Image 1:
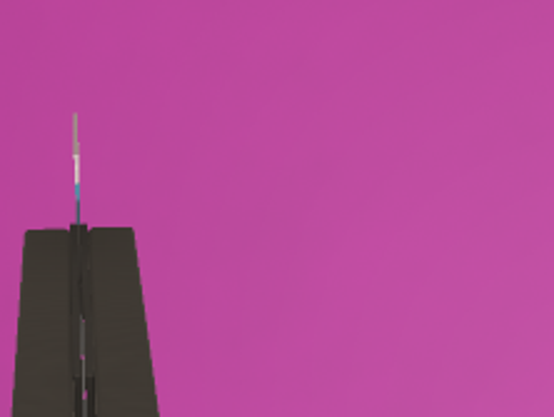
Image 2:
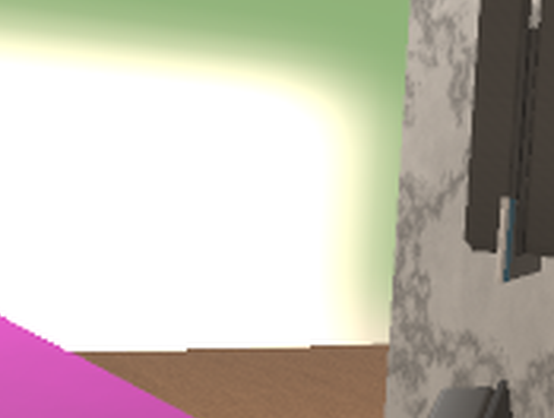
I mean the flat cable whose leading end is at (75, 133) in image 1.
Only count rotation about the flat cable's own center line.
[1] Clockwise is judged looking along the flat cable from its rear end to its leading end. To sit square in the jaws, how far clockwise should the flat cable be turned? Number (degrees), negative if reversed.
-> 0
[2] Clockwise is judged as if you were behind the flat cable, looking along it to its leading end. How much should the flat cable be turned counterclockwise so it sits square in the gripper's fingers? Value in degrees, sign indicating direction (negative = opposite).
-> 0
